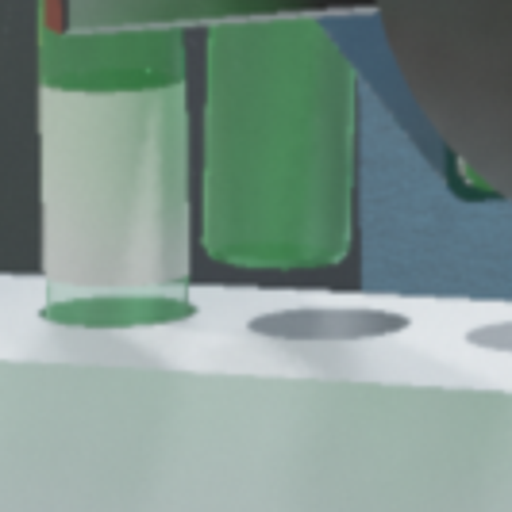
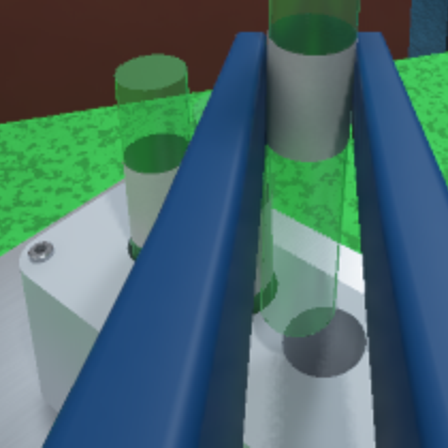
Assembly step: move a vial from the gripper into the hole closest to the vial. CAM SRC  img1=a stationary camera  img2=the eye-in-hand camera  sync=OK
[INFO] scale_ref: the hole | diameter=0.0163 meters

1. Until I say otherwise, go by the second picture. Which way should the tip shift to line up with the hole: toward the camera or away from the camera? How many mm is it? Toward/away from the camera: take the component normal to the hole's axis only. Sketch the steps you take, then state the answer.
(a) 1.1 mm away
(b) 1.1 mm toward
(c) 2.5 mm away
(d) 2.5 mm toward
The second picture: tip at (298, 308), hole at (324, 340)
The first picture: tip at (275, 255), hole at (329, 323)
Let g be the gap along the axis, d the offset away from the second picture's camera, and s the offset to the right in the second picture
s ≈ -5.1 mm
In the second picture it looks 5.5 mm out along the axis: 0.67 g + 0.74 d + 0.02 s = 5.5
In the first picture it looks 6.9 mm out along the axis: 0.98 g + 0.2 d + 0.06 s = 6.9
Solving: g = 7.1 mm, d = 1.1 mm
Final answer: b
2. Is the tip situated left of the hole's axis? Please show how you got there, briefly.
Tip at (298, 308), hole at (324, 340)
Gap along the axis ≈ 7.2 mm
Pushed straight in, it lands at (298, 336)
Its miss has a component of 26.2 px left
Scale that way ≈ 5.18 px/mm
Offset = 26.2 / 5.18 = 5.1 mm
Final answer: yes
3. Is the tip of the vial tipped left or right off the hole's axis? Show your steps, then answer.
Tip at (298, 308)
50 mm back along its center line: (310, 82)
If it were straight, that would be at (296, 79)
The difference has a component of 13.5 px right
At about 6.01 px/mm, that's 13.5 / 6.01 = 2.2 mm
Its tail end leans asin(2.2 / 50) = 3° that way, so its tip points left
Final answer: left
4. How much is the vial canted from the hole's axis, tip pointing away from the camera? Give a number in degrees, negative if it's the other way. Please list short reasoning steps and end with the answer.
If it were straight, the vial would be seen about 44° from end-on
It's seen about 43° from end-on
Its tail end leans 44 - 43 = 1° toward the camera, so its tip points away from the camera
Final answer: +1
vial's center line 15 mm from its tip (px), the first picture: (280, 106)
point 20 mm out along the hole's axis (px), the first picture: (325, 125)
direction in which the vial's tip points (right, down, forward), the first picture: [0.00, 0.97, 0.24]
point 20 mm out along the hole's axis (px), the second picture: (325, 258)
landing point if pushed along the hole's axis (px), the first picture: (276, 325)
